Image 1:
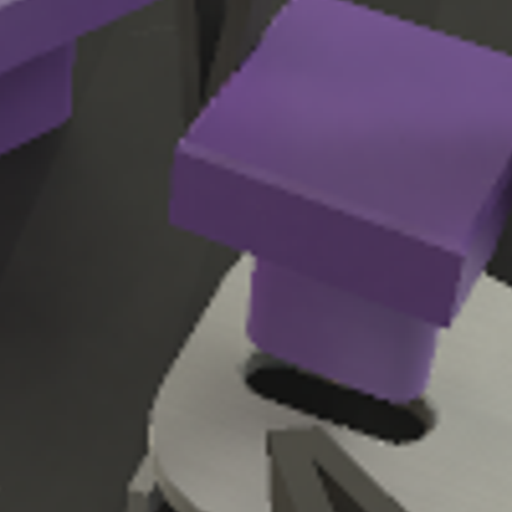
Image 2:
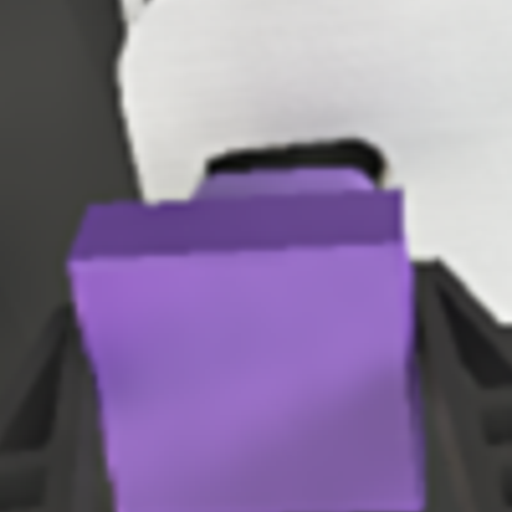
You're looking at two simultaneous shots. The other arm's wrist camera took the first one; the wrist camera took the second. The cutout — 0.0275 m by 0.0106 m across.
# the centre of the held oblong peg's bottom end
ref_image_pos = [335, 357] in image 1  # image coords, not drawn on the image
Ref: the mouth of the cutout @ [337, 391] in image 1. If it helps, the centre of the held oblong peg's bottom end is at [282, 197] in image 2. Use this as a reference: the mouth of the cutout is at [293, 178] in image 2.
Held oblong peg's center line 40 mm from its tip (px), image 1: [371, 139]
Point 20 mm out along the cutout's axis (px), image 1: [354, 290]
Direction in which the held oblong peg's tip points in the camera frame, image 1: [-0.02, 0.73, 0.68]
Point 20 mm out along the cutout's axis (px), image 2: [283, 250]
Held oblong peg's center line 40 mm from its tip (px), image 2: [257, 367]
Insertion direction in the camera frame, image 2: [0.05, -0.43, 0.90]
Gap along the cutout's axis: 6.1 mm
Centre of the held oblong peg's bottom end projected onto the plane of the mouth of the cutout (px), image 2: [285, 177]
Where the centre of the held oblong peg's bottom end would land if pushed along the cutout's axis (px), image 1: [331, 387]
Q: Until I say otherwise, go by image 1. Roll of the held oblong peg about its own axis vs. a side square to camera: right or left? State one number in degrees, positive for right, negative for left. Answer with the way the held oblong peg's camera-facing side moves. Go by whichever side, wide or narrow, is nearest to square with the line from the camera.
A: -16
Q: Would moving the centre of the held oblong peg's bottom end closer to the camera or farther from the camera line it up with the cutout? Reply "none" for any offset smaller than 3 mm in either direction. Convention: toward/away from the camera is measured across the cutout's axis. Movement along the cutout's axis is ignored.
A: none
